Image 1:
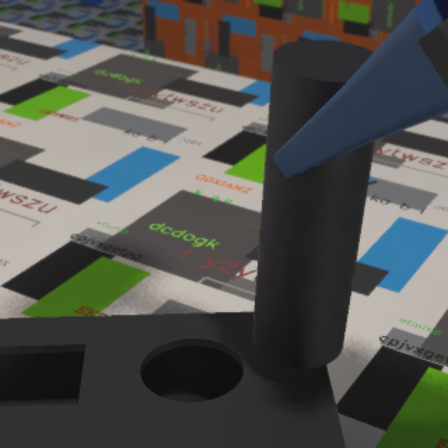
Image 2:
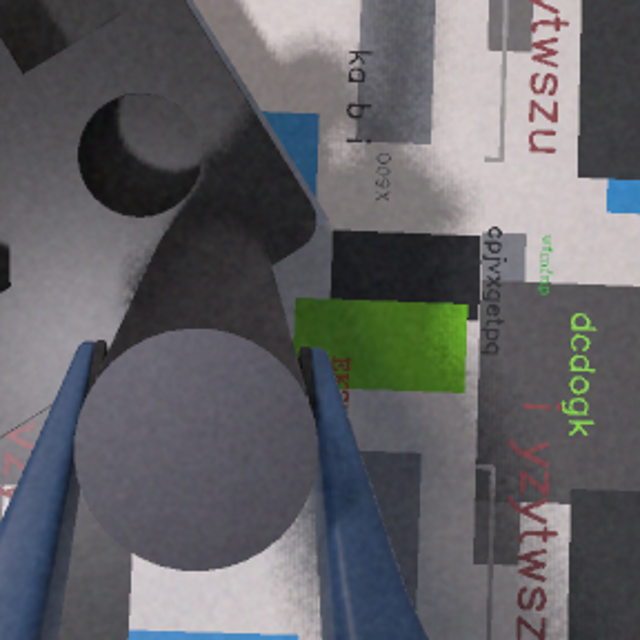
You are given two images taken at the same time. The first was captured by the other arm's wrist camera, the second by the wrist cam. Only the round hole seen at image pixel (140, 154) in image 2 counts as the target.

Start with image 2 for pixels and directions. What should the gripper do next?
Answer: Tilt the grasped peg's back end 3° toward the top of the picture, pivoting on its tip. Move the grasped peg 19.8 mm to the left and 29.0 mm toward the top of the picture. Then push it straight in.
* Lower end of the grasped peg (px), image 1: [297, 339]
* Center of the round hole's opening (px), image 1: [192, 368]
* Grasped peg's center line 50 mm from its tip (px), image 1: [313, 206]
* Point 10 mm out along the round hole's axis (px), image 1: [191, 344]
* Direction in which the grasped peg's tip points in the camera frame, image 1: [-0.08, 0.79, 0.61]
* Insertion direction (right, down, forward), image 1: [-0.04, 0.81, 0.58]
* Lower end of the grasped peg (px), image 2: [211, 267]
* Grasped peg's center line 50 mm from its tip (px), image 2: [206, 331]
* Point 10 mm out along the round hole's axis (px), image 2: [136, 155]
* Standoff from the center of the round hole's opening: 9.8 mm
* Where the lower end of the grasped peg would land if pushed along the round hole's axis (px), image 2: [211, 260]
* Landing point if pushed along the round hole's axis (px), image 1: [296, 362]
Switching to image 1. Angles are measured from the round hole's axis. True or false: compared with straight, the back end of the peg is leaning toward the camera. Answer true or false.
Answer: true
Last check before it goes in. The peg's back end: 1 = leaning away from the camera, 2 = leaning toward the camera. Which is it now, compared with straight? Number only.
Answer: 2
